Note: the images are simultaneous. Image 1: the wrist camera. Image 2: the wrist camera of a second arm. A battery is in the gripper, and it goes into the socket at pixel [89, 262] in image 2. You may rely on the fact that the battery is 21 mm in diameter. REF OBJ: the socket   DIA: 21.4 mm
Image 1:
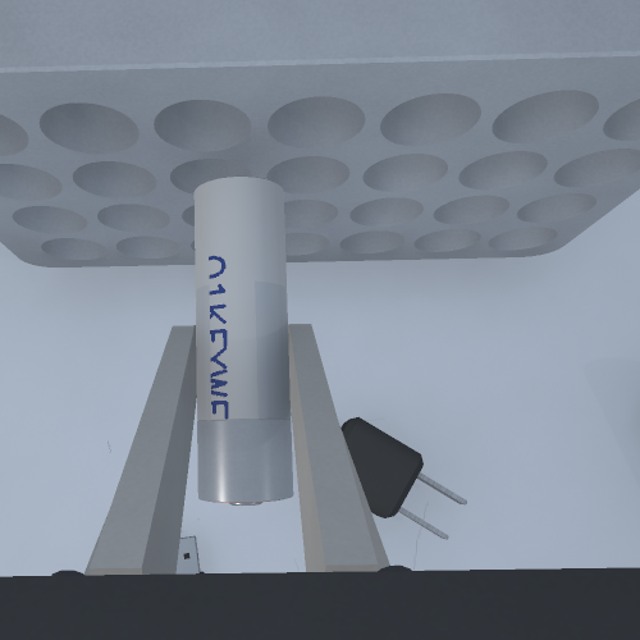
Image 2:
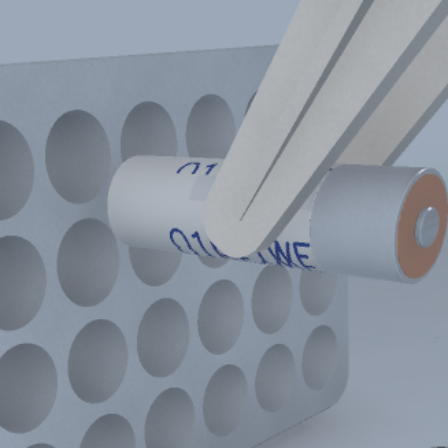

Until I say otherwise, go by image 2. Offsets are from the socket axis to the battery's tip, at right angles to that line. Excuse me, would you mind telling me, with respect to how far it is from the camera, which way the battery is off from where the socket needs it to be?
Too far from the camera
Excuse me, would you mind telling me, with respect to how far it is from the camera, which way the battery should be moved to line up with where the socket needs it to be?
Nearer the camera
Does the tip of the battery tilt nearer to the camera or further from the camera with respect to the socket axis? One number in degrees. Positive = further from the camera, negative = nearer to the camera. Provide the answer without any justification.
-1
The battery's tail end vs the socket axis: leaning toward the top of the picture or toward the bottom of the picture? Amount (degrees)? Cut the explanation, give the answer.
4° down
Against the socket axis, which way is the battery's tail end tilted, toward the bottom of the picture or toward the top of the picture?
Down
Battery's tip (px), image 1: (238, 192)
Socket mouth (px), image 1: (211, 178)
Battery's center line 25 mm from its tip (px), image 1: (241, 297)
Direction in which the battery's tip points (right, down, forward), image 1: [-0.02, -0.99, 0.13]
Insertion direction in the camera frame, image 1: [-0.02, -0.98, 0.20]
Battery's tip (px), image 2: (136, 201)
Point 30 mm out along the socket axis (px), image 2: (185, 268)
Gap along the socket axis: 1.0 cm
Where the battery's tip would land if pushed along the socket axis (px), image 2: (105, 201)
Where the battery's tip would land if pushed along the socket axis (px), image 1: (238, 151)
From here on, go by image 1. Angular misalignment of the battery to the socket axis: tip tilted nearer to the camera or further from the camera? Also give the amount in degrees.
4° nearer
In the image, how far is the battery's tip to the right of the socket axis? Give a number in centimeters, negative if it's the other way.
0.7
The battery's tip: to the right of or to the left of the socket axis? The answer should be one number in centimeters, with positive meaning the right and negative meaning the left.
0.7
